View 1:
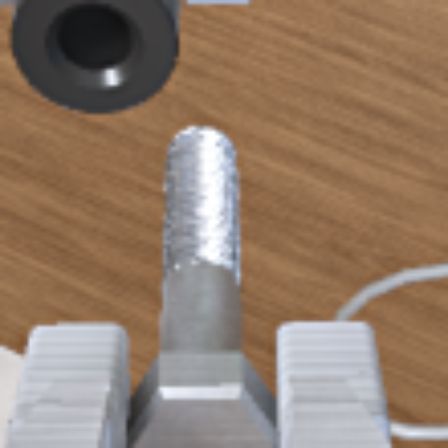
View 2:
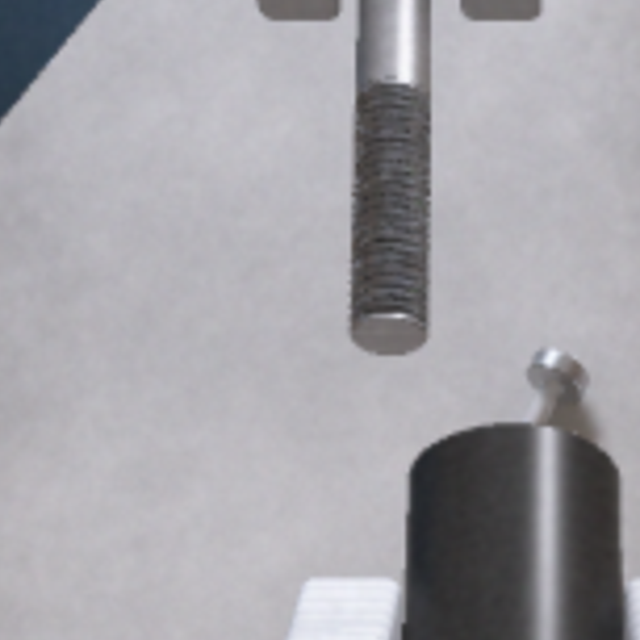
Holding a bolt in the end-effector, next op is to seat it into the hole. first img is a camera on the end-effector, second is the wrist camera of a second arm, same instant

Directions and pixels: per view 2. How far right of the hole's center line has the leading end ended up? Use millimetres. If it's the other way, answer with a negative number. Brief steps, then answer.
Leading end at [389, 337], hole at [514, 479]
Gap along the axis ≈ 18.0 mm
Pushed straight in, it lands at [382, 495]
Its miss has a component of 131.9 px left
Scale that way ≈ 10.74 px/mm
Offset = 131.9 / 10.74 = 12.3 mm
So: -12.3
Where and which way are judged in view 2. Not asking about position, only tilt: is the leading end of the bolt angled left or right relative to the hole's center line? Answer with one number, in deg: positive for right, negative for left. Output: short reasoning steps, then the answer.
Leading end at [389, 337]
30 mm back along its center line: [393, 79]
If it were straight, that would be at [399, 102]
The difference has a component of 5.7 px left
At about 9.64 px/mm, that's 5.7 / 9.64 = 0.6 mm
Its rear end leans asin(0.6 / 30) = 1° that way, so its leading end points right
So: 1
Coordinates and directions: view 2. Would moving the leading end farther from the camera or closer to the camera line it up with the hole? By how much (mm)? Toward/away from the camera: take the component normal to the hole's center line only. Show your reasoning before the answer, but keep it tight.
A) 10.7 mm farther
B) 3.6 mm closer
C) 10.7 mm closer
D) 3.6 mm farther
View 2: leading end at [389, 337], hole at [514, 479]
View 1: leading end at [201, 156], hole at [94, 45]
Let g be the gap along the axis, d the offset away from view 2's camera, and s the offset to the right in view 2
s ≈ -12.3 mm
In view 2 it looks 13.7 mm out along the axis: 0.85 g - 0.53 d - 0.02 s = 13.7
In view 1 it looks 10.6 mm out along the axis: 0.54 g + 0.82 d + 0.17 s = 10.6
Solving: g = 18.1 mm, d = 3.6 mm
So: B
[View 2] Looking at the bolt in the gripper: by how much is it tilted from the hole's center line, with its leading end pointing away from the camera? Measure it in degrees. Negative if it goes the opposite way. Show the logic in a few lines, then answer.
Leading end at [389, 337]
30 mm back along its center line: [393, 79]
If it were straight, that would be at [399, 102]
The difference has a component of 24.0 px closer to the camera
At about 6.96 px/mm, that's 24.0 / 6.96 = 3.4 mm
Its rear end leans asin(3.4 / 30) = 7° that way, so its leading end points farther from the camera
So: 7
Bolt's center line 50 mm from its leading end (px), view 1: [202, 438]
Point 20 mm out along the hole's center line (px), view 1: [85, 147]
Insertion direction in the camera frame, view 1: [-0.01, -0.71, 0.70]
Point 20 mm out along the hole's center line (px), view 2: [516, 303]
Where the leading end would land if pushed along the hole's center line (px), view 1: [202, 65]
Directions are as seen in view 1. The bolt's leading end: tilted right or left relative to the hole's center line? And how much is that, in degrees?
0°
